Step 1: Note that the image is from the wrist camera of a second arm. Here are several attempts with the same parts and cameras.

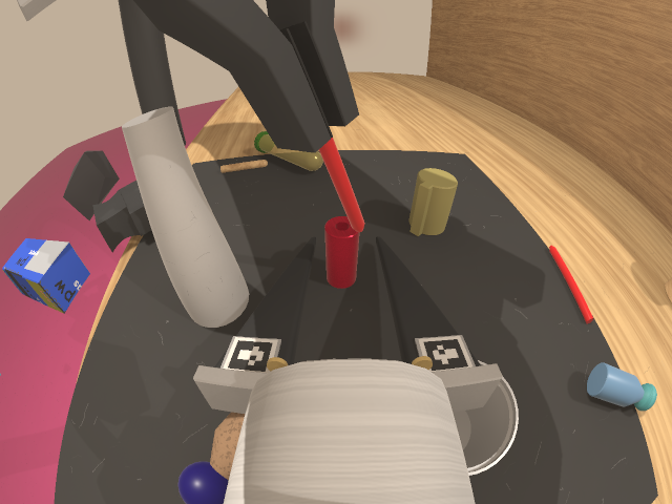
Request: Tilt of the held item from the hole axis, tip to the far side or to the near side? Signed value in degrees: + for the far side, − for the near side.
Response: 9
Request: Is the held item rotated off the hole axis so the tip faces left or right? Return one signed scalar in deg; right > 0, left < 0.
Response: 18
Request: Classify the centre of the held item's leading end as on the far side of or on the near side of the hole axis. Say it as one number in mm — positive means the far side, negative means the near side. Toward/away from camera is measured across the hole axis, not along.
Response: -5.6
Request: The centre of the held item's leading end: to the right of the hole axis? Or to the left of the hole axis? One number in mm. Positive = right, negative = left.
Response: 7.9
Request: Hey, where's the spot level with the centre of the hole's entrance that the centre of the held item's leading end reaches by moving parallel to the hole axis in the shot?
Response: (359, 234)

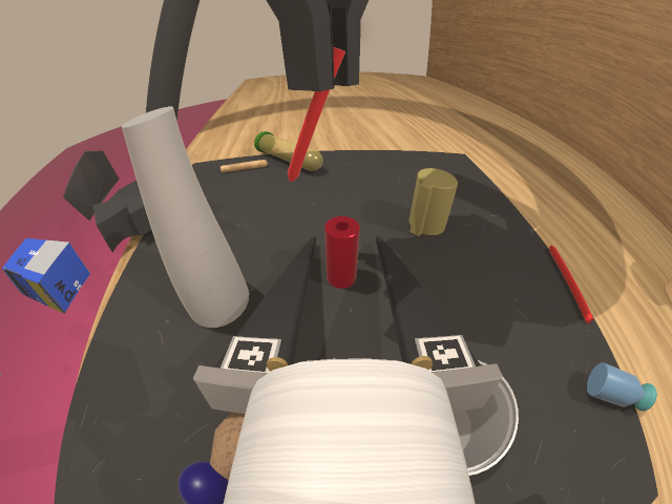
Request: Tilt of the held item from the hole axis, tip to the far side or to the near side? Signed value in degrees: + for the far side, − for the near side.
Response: 5
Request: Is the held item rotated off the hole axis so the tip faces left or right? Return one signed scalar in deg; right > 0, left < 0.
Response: -20
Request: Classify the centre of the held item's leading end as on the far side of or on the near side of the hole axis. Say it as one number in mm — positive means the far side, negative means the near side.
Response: 24.9
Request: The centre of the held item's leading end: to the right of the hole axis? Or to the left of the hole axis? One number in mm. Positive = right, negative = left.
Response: -22.9
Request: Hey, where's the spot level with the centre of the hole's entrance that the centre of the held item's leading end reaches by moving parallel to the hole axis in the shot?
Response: (293, 199)
